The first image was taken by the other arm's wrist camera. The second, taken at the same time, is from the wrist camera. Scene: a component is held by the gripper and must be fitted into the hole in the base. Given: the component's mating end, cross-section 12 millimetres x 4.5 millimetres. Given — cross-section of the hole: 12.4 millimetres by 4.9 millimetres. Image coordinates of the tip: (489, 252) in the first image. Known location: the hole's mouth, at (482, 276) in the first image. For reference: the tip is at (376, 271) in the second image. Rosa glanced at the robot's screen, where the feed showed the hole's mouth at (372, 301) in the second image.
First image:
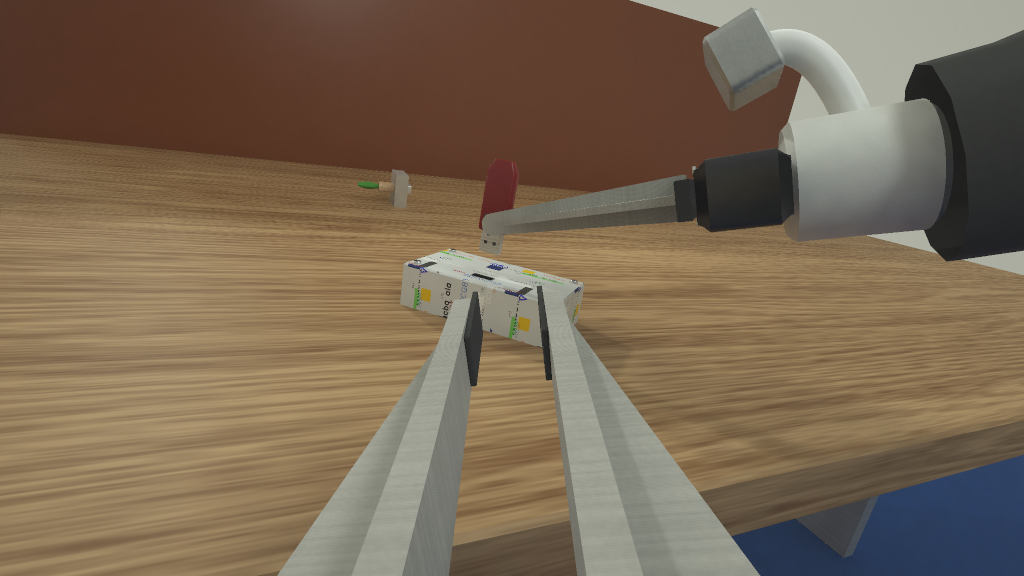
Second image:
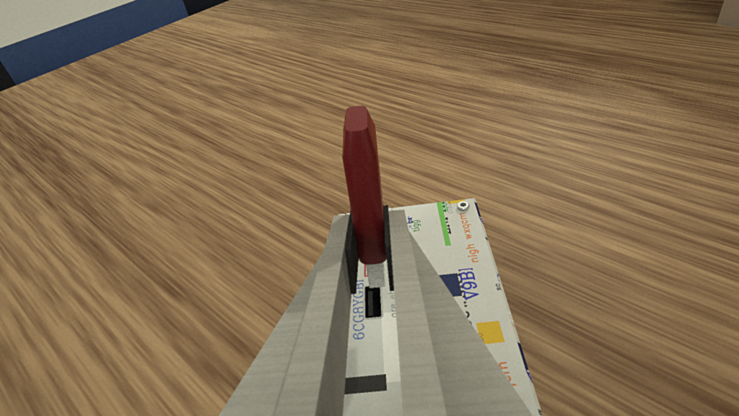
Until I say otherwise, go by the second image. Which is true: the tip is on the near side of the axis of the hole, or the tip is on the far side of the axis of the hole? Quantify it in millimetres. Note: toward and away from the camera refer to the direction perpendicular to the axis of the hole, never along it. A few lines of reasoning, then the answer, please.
The second image: tip at (376, 271), hole at (372, 301)
The first image: tip at (489, 252), hole at (482, 276)
Let g be the gap along the axis, d the offset away from the second image's camera, and s the offset to the right in the second image
s ≈ 2.8 mm
In the second image it looks 8.0 mm out along the axis: 0.63 g + 0.77 d - 0.01 s = 8.0
In the first image it looks 14.2 mm out along the axis: 0.96 g + 0.08 d + 0.28 s = 14.2
Solving: g = 14.1 mm, d = -1.1 mm
Answer: 1.1 mm to the near side
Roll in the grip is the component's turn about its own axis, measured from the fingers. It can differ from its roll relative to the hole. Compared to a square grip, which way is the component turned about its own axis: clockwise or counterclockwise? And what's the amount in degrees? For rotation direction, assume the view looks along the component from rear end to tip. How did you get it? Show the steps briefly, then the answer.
Across its tip, its midline runs from (368, 272) to (384, 271)
Square in the fingers, that would run from (368, 272) to (384, 271)
So it's rolled about 0°
Answer: 0 degrees
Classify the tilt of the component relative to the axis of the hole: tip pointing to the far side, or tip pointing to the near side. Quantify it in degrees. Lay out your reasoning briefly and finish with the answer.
If it were straight, the component would be seen about 43° from end-on
It's seen about 42° from end-on
Its rear end leans 43 - 42 = 1° to the near side, so its tip points to the far side
Answer: 1 degree to the far side
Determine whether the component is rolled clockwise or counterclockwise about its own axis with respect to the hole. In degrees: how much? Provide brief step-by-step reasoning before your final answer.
Across its tip, its midline runs from (368, 272) to (384, 271)
Matched to the hole, that would run from (368, 272) to (384, 271)
So it's rolled about 0°
Answer: 0 degrees
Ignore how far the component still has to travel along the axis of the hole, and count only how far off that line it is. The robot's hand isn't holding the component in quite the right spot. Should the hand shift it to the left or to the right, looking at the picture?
It should shift it to the left.
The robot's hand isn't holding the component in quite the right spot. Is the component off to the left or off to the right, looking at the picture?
It's off to the right.
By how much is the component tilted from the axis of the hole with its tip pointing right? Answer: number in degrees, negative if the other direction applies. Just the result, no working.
-2
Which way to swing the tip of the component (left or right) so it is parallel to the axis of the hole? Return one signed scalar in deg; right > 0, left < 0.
2
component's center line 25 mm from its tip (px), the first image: (497, 208)
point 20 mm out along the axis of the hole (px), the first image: (487, 242)
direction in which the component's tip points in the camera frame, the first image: [-0.17, 0.95, 0.28]
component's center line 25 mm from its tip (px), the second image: (368, 206)
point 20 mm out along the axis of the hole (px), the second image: (363, 256)
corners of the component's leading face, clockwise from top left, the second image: (368, 257), (383, 255), (385, 287), (369, 288)
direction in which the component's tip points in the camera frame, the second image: [0.10, 0.75, 0.65]
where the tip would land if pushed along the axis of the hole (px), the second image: (382, 302)
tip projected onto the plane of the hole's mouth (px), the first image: (486, 276)
